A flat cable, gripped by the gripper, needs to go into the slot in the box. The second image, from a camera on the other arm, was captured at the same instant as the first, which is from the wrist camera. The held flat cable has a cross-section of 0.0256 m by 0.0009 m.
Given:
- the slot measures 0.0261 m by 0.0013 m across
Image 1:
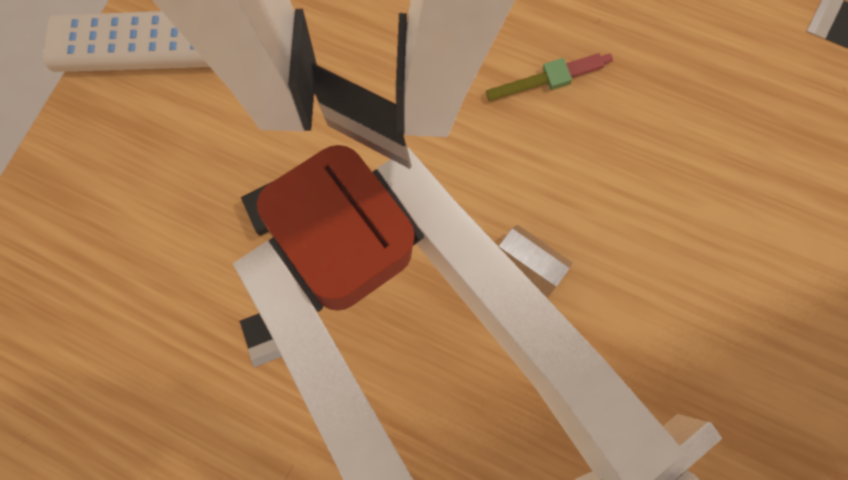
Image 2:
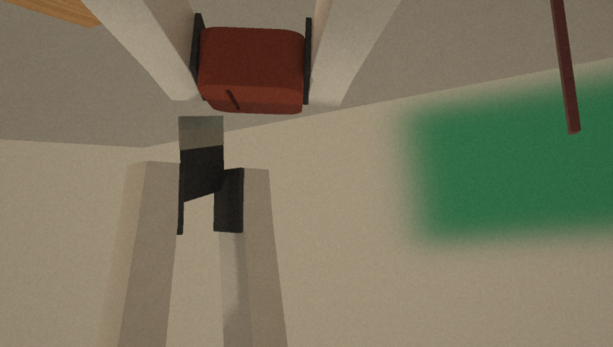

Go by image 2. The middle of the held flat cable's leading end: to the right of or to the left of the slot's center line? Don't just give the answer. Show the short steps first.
Leading end at [202, 115], slot at [233, 101]
Gap along the axis ≈ 2.8 mm
Pushed straight in, it lands at [202, 107]
Its miss has a component of 30.5 px left
Scale that way ≈ 3.29 px/mm
Offset = 30.5 / 3.29 = 9.3 mm
Final answer: Left

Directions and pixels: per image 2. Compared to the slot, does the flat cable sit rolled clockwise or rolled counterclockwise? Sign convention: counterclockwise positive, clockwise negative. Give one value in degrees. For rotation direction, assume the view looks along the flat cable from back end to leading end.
20

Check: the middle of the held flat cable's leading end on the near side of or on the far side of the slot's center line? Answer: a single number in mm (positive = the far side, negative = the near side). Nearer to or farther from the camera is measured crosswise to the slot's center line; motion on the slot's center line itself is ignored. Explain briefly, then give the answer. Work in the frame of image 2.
Image 2: leading end at [202, 115], slot at [233, 101]
Image 1: leading end at [368, 145], slot at [355, 205]
Let g be the gap along the axis, d the offset away from image 2's camera, and s the offset to the right in image 2
s ≈ -9.3 mm
In image 2 it looks 5.3 mm out along the axis: 0.97 g + 0.22 d + 0.01 s = 5.3
In image 1 it looks 14.3 mm out along the axis: 0.33 g + 0.9 d - 0.28 s = 14.3
Solving: g = 2.8 mm, d = 12.0 mm
Final answer: 12.0

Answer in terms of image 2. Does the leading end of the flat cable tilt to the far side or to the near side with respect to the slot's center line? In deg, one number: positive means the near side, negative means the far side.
11

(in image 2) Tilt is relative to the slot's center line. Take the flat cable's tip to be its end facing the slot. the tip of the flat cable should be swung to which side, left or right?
right

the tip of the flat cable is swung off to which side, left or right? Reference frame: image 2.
left

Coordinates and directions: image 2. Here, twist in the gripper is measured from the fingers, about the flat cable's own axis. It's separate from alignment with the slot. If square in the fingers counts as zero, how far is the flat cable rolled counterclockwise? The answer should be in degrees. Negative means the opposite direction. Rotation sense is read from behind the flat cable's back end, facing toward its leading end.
-32
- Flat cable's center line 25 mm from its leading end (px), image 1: [347, 83]
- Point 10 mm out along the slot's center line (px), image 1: [353, 191]
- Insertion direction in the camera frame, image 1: [-0.05, 0.28, 0.96]
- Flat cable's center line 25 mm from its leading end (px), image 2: [204, 193]
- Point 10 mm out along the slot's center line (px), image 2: [232, 134]
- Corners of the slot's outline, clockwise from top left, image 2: [224, 89], [229, 90], [240, 110], [236, 110]
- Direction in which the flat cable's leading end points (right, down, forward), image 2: [0.00, -0.99, -0.13]
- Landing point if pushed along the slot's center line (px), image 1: [369, 150]
